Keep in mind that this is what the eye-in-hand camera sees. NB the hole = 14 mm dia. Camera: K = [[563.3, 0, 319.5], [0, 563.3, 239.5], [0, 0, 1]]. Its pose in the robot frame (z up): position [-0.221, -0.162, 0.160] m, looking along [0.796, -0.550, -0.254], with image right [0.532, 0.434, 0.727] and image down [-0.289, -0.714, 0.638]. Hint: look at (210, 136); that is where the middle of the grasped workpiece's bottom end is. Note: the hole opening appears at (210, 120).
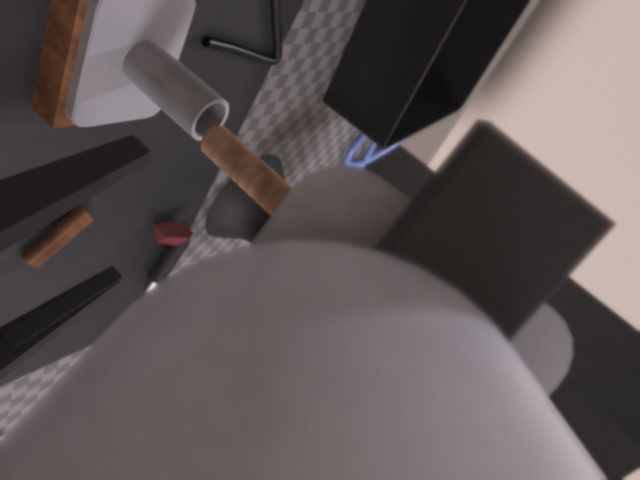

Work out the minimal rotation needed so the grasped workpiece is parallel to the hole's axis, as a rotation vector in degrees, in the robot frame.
[0, 3, 0]

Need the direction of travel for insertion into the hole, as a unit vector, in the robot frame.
[0.00, 0.00, -1.00]

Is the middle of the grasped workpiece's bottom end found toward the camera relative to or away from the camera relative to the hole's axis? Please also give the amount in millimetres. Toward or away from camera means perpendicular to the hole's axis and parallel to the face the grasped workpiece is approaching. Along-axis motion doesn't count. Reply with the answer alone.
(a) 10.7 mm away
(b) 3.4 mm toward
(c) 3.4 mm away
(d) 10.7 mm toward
b

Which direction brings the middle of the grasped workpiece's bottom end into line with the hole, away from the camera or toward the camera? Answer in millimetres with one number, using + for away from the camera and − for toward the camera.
+3.4

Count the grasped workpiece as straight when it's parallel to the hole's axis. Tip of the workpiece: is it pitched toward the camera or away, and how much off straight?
Away, 2°

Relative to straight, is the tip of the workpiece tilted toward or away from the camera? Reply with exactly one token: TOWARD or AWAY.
AWAY

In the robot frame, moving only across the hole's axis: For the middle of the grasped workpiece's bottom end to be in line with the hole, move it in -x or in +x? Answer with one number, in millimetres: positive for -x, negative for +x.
-5.2

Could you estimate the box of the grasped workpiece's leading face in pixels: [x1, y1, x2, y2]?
[201, 126, 219, 145]

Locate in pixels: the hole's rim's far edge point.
(218, 127)

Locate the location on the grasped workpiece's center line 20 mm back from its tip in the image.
(249, 171)

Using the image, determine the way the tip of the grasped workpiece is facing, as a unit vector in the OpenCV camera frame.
[-0.70, -0.65, 0.29]

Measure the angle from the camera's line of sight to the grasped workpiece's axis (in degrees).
58 degrees

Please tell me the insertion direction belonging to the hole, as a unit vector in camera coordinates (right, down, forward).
[-0.73, -0.64, 0.25]

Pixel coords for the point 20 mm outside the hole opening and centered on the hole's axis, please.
(250, 154)

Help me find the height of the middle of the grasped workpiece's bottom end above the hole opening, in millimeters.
5.9 mm

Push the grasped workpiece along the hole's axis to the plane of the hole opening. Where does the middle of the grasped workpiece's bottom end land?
(198, 125)
